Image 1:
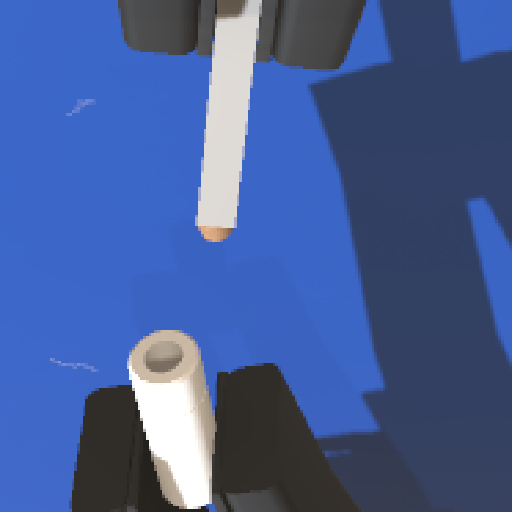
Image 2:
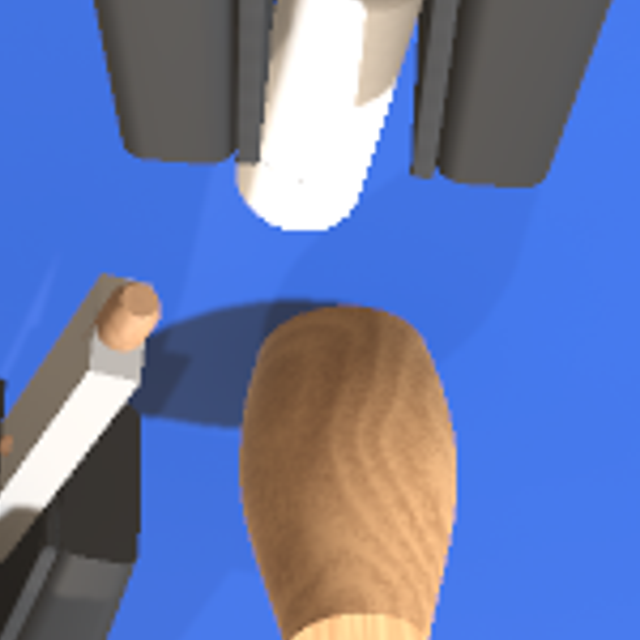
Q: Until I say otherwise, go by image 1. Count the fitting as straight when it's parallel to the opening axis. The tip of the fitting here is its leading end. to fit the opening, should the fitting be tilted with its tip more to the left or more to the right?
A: right
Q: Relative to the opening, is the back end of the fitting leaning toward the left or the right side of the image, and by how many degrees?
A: Toward the right side, 12 degrees
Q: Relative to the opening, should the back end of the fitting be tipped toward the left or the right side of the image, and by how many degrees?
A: Toward the left side, 12 degrees
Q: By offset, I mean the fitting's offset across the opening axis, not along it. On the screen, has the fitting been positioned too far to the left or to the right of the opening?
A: It has been positioned too far to the right.
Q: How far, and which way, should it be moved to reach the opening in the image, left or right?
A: 8.5 mm left
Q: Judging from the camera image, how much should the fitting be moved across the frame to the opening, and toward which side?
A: 8.5 mm toward the left
